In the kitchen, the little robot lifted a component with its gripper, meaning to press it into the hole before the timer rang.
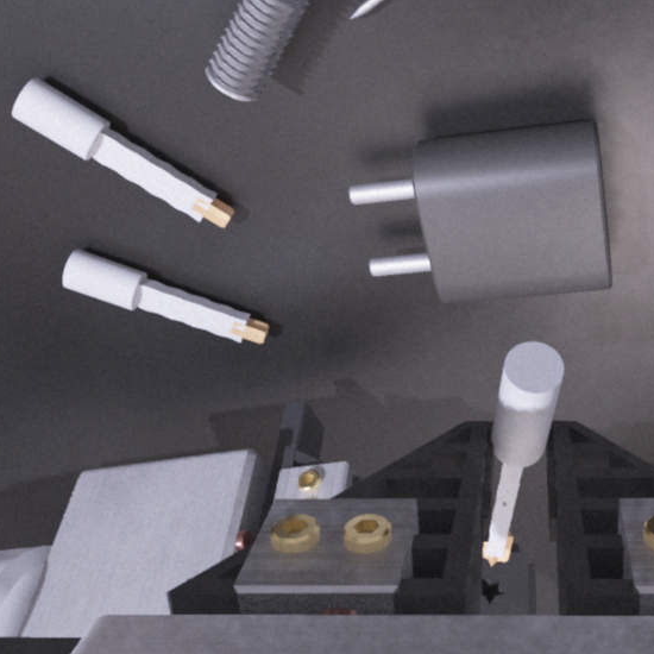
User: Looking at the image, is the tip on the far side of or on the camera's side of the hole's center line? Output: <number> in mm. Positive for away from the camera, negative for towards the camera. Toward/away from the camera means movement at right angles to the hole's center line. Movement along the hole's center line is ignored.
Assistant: 1.3

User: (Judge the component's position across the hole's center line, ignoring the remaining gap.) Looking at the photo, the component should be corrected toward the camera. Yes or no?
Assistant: Yes

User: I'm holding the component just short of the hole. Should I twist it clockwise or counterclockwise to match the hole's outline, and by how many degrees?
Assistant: Counterclockwise, 10 degrees.

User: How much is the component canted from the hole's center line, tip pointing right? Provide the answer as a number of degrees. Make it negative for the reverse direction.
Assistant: -9

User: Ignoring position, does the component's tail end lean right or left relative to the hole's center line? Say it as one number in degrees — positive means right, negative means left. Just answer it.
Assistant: 9

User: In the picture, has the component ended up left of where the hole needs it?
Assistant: No

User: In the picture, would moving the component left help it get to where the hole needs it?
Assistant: Yes

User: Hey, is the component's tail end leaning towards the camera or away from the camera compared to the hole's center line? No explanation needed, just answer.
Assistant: away

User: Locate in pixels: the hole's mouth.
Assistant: (490, 588)

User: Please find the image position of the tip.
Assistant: (493, 555)

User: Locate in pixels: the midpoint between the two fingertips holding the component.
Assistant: (520, 432)

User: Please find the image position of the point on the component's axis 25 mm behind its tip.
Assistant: (511, 472)

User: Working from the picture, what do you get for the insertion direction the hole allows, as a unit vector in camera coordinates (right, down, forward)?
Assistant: [0.02, 0.66, 0.75]

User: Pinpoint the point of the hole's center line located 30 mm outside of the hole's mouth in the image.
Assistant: (483, 513)

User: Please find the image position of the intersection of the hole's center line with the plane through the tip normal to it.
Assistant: (487, 562)

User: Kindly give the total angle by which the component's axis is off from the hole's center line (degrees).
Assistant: 11
